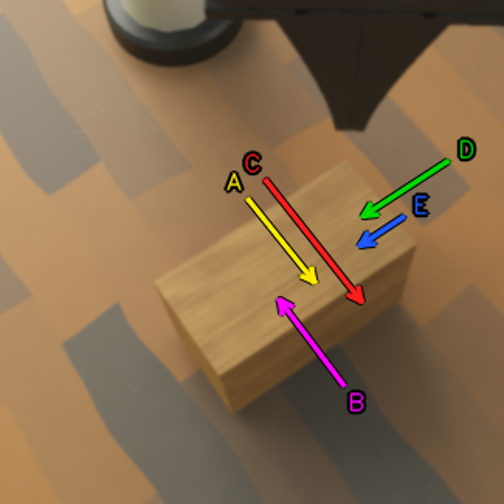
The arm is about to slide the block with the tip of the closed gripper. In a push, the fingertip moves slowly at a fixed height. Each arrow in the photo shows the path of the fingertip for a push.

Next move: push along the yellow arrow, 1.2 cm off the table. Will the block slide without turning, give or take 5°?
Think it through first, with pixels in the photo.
The push goes from (248, 199) to (314, 281).
In the photo, it goes mostly down.
The center of mass is at (287, 291). Projected to the push's height, it's at (288, 308).
The push's line passes right of the center of mass.
Pushing down, right of the center of mass, turns it clockwise.
Answer: No
